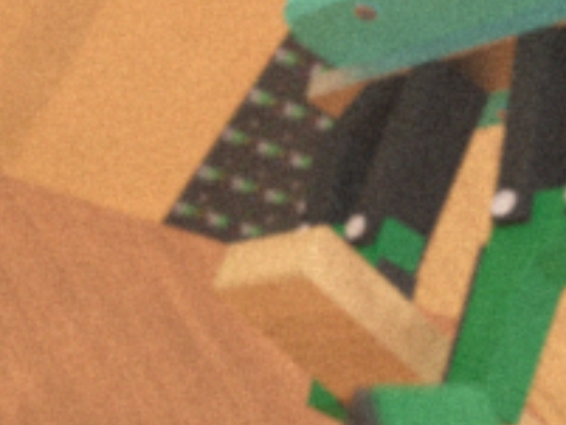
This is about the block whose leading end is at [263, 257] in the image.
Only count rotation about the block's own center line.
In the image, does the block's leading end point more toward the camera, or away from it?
Toward
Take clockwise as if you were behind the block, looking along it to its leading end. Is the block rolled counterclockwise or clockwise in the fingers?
Clockwise
